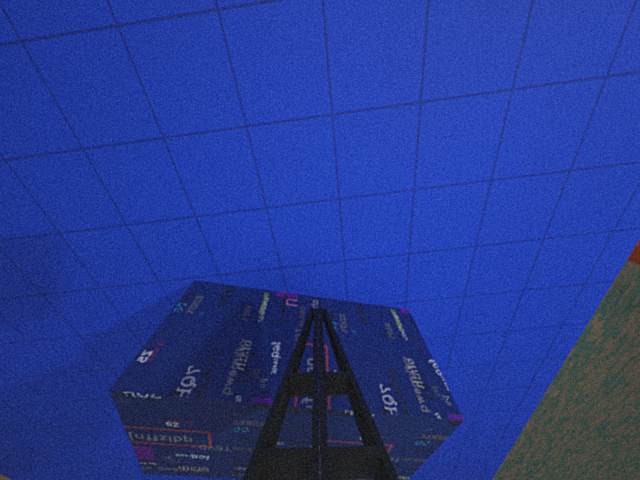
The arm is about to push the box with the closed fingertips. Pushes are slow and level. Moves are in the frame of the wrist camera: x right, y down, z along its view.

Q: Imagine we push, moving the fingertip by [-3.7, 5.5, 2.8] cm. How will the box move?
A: It slides, and turns counterclockwise by about 25° (seen from above).

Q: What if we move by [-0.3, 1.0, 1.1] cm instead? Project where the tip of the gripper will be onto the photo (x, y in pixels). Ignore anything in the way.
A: [311, 327]

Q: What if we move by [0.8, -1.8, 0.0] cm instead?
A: [338, 267]
